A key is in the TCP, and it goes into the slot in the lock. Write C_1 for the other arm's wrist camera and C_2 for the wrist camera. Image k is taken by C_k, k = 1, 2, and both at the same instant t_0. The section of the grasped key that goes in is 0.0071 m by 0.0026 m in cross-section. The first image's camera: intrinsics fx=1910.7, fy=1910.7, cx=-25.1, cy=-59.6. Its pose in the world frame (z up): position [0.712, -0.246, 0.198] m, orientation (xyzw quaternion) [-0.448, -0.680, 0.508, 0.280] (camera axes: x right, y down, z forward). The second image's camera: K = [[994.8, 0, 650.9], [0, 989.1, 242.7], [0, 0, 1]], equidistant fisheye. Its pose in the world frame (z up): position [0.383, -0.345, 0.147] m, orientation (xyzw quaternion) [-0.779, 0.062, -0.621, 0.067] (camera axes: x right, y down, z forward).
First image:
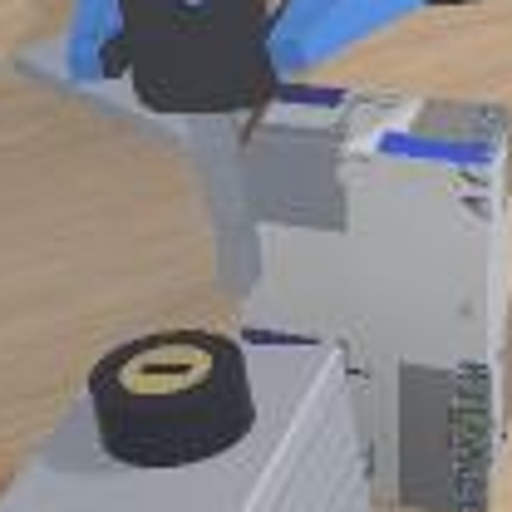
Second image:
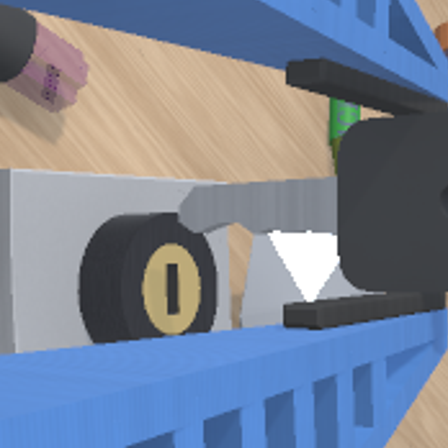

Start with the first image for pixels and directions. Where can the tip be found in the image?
[239, 295]

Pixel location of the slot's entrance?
[165, 369]

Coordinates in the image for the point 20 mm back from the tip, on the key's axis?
[217, 159]

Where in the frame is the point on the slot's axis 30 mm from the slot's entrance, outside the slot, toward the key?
[122, 174]

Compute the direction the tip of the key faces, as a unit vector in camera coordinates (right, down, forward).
[0.18, 0.97, 0.17]

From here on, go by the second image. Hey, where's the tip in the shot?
[185, 214]

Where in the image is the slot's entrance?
[172, 289]

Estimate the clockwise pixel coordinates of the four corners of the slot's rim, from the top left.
[165, 264], [177, 263], [179, 313], [167, 315]

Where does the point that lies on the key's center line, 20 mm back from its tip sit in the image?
[299, 208]

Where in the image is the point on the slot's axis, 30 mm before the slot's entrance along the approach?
[347, 289]

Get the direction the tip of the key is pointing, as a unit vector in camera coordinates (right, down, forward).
[-0.95, 0.02, 0.31]

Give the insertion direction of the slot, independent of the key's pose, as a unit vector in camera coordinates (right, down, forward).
[-0.97, 0.02, 0.22]

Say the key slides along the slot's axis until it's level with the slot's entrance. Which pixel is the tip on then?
[141, 216]

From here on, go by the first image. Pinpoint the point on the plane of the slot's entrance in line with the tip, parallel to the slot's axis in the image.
[250, 348]

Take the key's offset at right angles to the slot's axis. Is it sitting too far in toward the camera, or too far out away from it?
Too far out away from it

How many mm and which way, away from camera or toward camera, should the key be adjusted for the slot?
1.3 mm toward the camera.

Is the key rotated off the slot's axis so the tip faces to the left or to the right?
left

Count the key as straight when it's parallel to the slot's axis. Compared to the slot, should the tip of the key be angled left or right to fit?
Right.

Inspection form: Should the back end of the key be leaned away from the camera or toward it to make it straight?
The back end should be leaned 5° toward the camera.

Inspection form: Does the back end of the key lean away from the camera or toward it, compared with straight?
The back end leans 5° away from the camera.

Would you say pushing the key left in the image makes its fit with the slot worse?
No

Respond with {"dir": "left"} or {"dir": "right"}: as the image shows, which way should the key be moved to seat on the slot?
{"dir": "left"}

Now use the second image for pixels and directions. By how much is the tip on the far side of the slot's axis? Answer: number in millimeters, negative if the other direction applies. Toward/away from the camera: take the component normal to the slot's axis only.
-6.6

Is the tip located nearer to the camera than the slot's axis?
yes
